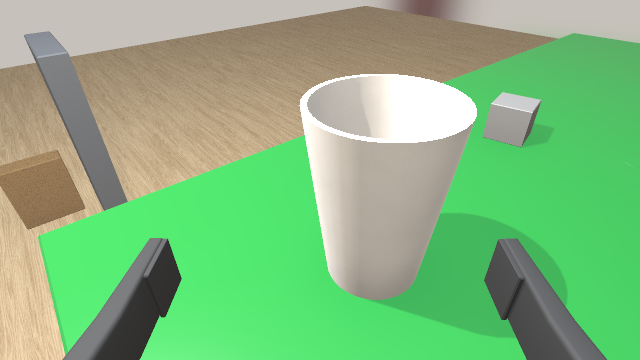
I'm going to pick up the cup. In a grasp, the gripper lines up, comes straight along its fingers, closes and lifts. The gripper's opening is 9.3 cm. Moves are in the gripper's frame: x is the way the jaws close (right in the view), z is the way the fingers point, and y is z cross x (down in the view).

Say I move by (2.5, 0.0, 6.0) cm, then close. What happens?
A finger catches its edge, and pushes it aside.
